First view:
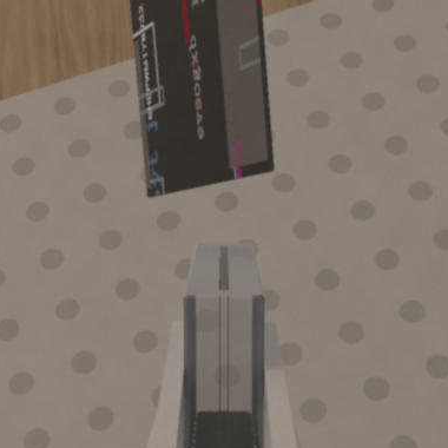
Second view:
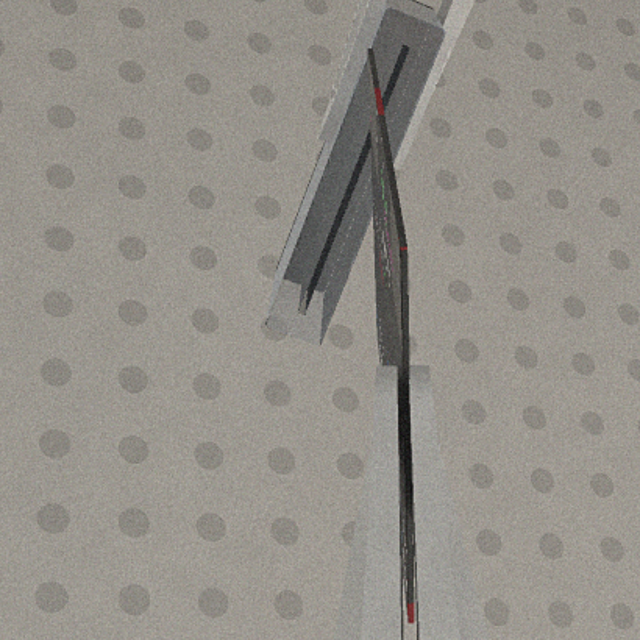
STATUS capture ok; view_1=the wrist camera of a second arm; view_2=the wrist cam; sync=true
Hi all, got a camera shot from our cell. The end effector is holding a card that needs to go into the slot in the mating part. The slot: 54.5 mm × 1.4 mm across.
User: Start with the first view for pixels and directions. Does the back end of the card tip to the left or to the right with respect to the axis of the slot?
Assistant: Left
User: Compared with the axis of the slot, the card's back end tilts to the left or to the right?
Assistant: Left
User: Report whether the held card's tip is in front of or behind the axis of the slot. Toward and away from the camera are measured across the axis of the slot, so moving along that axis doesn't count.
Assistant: In front
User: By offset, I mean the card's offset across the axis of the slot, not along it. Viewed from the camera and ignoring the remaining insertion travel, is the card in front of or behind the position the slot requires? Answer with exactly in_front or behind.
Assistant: in_front
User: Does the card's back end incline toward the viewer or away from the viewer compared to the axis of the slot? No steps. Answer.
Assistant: Away
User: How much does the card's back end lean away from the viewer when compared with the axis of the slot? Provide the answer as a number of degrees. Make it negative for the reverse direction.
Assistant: +6.5
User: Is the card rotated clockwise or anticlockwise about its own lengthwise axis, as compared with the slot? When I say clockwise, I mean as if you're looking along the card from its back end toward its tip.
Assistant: Anticlockwise
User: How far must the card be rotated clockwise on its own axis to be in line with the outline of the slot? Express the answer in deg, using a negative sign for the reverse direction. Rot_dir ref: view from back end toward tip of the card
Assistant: +23.4
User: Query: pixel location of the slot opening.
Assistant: (223, 264)
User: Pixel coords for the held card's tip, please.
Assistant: (201, 186)
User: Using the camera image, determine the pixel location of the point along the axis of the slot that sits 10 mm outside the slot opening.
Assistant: (223, 206)
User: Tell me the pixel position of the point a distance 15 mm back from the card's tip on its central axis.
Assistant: (194, 95)
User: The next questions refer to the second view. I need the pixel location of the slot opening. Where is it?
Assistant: (352, 184)
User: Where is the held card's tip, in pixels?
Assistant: (375, 199)
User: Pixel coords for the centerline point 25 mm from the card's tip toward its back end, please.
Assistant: (382, 255)
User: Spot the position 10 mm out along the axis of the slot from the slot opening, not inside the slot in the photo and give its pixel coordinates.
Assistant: (351, 197)
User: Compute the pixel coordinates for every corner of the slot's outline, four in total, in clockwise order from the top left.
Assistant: (401, 49), (408, 52), (306, 311), (299, 308)
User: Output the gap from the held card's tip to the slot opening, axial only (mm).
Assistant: 13.4 mm
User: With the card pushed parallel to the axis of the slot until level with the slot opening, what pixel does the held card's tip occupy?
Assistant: (374, 183)
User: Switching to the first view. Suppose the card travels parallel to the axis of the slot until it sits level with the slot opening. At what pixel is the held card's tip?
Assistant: (202, 265)
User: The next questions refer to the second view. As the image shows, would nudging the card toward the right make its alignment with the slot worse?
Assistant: Yes
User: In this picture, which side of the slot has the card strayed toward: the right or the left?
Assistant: It has strayed toward the right.
